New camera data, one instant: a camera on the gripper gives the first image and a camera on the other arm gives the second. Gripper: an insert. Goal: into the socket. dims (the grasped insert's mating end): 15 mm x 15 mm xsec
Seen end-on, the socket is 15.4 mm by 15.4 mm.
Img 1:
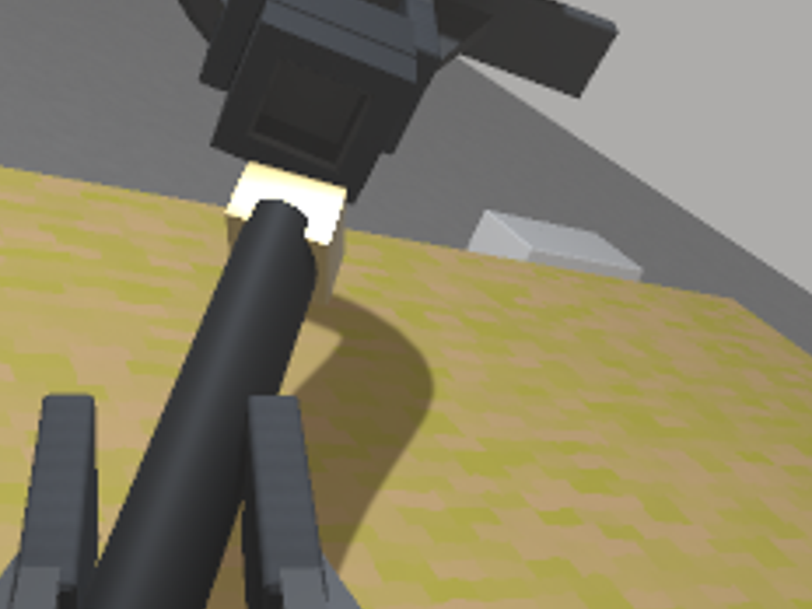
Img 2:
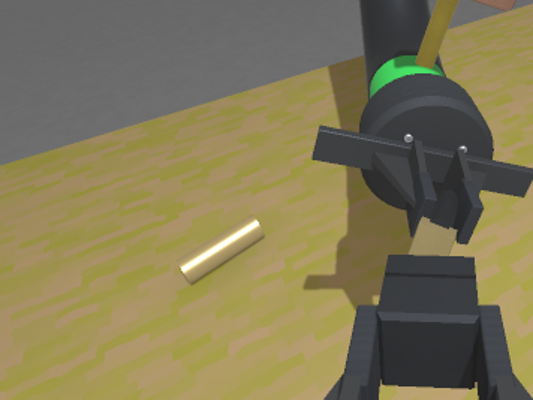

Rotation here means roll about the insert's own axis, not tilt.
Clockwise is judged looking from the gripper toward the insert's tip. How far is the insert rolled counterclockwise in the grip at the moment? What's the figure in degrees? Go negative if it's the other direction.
+6

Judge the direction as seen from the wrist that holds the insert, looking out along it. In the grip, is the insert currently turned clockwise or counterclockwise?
Counterclockwise

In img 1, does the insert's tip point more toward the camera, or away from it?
Away

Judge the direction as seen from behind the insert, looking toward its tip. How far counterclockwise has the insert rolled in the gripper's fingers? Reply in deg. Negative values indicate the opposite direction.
+6
